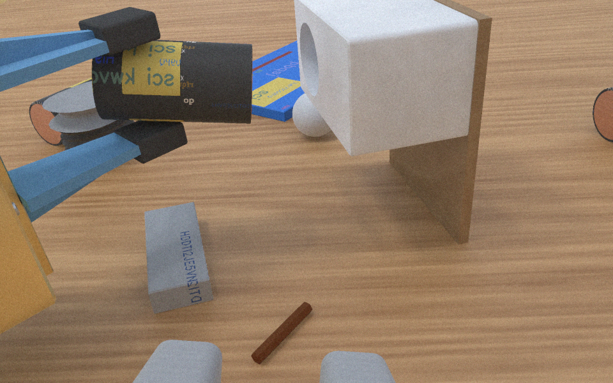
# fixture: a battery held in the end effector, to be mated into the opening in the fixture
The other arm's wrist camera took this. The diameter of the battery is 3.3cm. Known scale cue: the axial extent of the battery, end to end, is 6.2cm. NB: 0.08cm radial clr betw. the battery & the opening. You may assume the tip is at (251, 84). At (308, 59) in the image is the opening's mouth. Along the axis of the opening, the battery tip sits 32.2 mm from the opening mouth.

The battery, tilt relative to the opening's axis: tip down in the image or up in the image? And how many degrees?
11° down

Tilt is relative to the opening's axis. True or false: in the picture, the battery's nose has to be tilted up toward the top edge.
True

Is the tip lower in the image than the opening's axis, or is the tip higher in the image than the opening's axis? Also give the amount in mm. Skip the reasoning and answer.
6.9 mm lower

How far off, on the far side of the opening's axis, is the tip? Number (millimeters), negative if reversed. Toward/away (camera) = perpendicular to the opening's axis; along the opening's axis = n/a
-27.7

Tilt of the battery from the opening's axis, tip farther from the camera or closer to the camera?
Closer

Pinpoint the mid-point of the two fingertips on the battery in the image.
(159, 77)

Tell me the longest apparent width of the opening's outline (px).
74

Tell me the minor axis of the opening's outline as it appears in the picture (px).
16

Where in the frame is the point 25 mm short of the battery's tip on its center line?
(191, 82)

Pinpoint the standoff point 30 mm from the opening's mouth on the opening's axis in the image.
(247, 69)

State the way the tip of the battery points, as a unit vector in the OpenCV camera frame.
[0.99, 0.01, 0.11]

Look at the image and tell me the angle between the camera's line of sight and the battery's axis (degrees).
89

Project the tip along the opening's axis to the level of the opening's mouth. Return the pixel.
(325, 73)

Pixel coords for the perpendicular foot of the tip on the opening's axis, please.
(242, 69)
